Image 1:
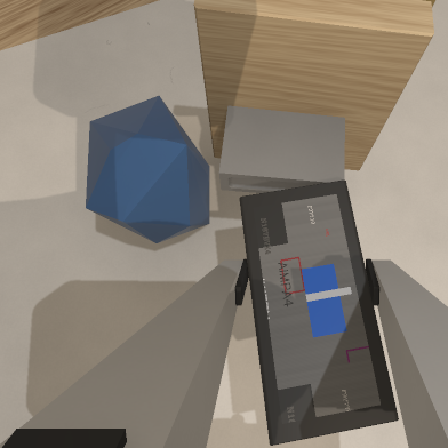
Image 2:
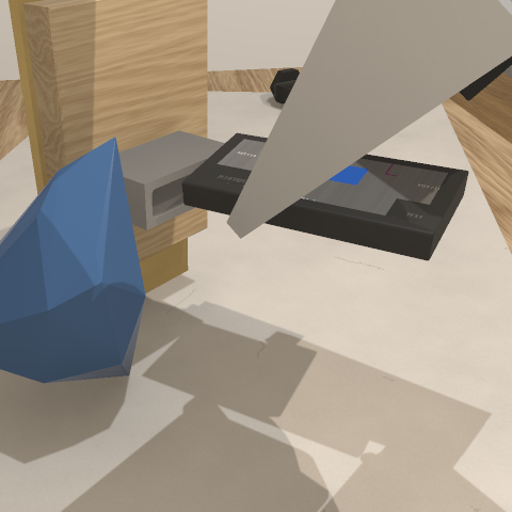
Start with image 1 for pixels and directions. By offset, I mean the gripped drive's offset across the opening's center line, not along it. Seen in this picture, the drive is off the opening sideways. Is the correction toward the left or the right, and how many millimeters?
Toward the left, 4.7 mm
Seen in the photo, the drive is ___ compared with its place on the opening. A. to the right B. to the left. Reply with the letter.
A
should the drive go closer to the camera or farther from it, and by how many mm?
farther from the camera, 6.6 mm
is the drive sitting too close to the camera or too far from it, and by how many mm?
too close to the camera, 6.6 mm
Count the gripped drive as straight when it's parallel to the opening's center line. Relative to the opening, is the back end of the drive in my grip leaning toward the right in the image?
Yes
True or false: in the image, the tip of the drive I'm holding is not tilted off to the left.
False
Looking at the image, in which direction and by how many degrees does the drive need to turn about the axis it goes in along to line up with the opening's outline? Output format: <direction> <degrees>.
clockwise 7.2
